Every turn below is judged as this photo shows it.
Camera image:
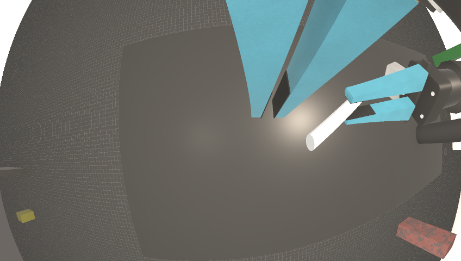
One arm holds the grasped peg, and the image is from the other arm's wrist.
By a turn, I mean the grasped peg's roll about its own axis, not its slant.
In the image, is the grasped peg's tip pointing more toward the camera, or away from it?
Toward
